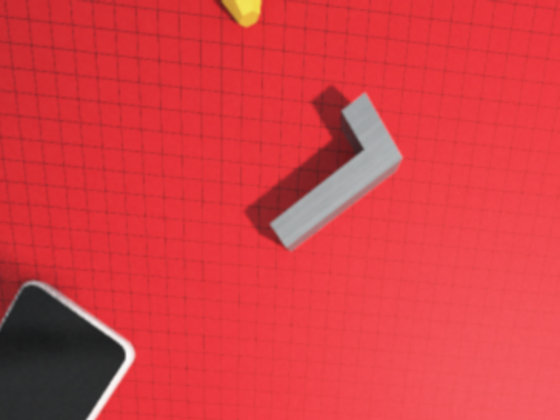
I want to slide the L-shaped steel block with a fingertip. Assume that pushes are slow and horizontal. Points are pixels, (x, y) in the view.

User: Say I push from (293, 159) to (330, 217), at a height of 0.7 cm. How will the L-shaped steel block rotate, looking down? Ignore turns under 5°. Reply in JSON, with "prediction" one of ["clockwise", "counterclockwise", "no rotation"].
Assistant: {"prediction": "counterclockwise"}
